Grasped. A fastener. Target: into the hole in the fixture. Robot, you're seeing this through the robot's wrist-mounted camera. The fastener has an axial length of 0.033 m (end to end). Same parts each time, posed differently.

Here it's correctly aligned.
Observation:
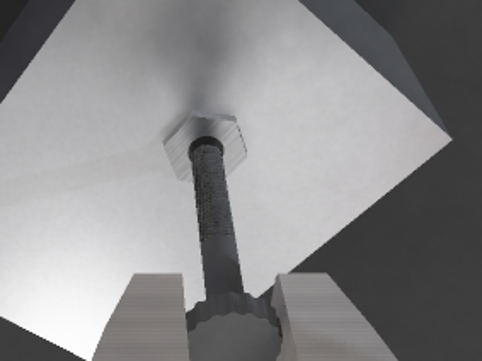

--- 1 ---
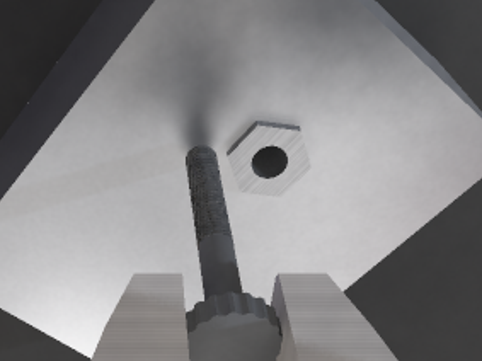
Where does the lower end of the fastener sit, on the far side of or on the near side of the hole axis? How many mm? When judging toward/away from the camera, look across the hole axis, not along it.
4 mm to the near side
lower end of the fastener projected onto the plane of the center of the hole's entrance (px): [200, 155]
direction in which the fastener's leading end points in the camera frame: [-0.02, -0.69, 0.72]

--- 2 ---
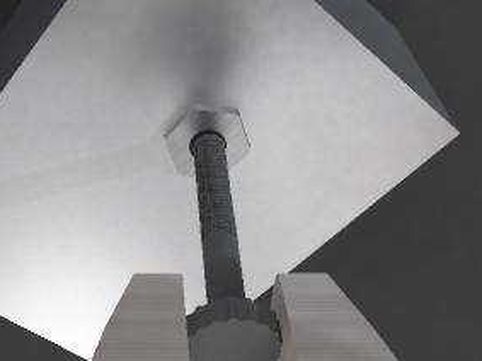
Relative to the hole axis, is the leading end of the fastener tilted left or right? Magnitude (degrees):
1 deg right
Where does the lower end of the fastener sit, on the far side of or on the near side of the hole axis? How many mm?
0 mm
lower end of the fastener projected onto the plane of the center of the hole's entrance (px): [208, 145]
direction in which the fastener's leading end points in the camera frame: [0.00, -0.74, 0.67]
